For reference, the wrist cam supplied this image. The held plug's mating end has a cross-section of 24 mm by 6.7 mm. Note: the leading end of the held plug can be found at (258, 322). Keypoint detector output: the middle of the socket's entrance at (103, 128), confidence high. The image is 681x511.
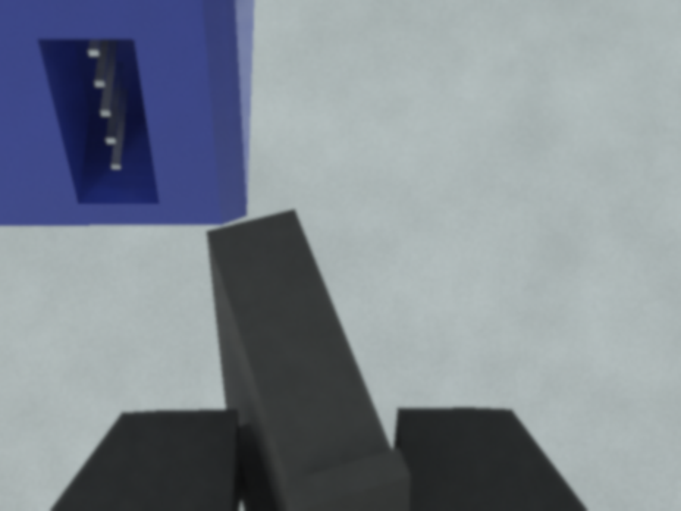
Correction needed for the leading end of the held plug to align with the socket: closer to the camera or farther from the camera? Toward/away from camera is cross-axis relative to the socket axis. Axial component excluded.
Closer

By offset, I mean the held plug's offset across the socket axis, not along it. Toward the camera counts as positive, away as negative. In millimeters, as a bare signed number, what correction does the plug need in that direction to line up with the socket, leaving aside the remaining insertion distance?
3.9

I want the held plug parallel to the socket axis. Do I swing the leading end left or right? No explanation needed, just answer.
Right

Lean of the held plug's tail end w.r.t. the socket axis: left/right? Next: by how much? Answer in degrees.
15 deg right

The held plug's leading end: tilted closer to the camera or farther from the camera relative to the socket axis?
Farther

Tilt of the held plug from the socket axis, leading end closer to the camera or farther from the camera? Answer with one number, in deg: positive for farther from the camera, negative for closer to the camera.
+16
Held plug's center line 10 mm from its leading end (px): (294, 427)
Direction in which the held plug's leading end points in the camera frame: [-0.32, -0.57, 0.75]
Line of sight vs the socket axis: 57 deg
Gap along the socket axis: 14.6 mm
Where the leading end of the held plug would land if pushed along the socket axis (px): (262, 162)
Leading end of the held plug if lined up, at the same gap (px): (84, 292)
